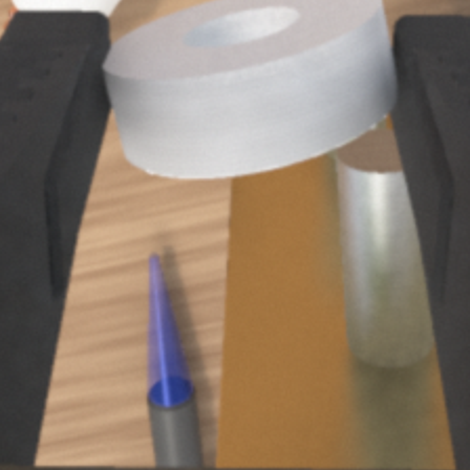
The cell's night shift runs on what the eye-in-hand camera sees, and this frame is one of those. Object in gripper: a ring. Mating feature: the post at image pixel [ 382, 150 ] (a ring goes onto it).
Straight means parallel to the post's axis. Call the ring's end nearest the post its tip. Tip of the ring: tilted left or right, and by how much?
Right by 8°

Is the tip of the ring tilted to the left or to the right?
The tip is tilted to the right.

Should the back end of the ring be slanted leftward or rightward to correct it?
It should be slanted rightward.

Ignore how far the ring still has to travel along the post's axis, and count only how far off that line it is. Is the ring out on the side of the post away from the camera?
No

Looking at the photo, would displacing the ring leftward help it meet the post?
No

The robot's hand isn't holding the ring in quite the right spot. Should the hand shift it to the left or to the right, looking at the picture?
It should shift it to the right.

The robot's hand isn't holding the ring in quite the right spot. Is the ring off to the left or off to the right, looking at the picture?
It's off to the left.

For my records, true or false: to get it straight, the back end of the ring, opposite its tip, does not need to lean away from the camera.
True

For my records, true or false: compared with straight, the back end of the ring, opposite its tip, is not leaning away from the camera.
False
